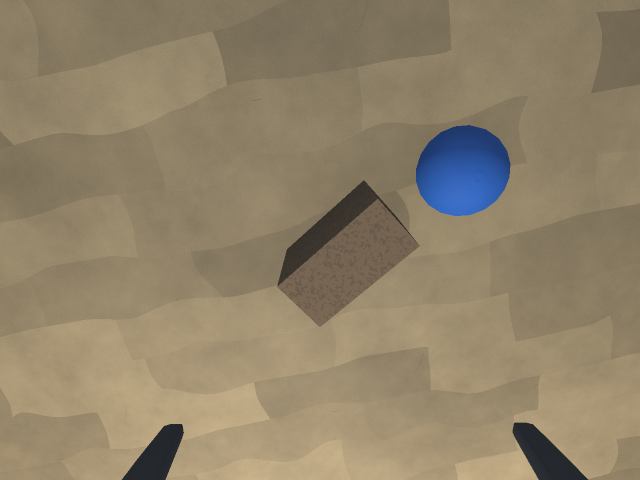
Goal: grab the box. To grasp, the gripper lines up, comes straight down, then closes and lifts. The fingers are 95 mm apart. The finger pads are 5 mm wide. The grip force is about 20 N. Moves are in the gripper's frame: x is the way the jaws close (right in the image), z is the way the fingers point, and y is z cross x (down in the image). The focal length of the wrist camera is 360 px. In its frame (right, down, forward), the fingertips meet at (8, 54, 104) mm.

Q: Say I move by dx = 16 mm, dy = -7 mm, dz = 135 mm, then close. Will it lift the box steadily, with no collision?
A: Yes
